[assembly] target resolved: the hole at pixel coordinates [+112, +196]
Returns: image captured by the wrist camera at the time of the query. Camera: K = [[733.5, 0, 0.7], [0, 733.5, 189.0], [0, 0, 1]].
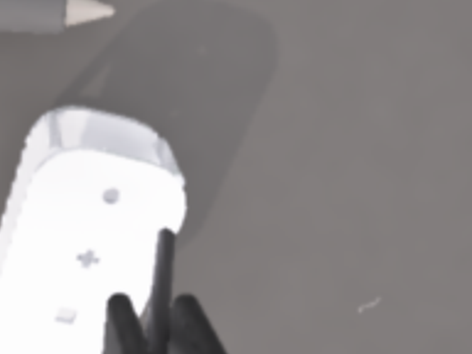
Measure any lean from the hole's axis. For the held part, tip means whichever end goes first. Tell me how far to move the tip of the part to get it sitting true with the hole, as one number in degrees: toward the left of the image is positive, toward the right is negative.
11.2°
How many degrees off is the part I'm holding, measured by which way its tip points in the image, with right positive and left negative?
11.2°
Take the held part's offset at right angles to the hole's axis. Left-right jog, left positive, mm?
12.2 mm
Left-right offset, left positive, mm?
-12.2 mm
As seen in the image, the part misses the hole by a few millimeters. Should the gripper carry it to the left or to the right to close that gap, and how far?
To the left, 12.2 mm
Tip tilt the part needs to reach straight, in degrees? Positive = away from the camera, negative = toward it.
-8.2°
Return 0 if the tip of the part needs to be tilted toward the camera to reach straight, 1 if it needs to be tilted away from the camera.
0
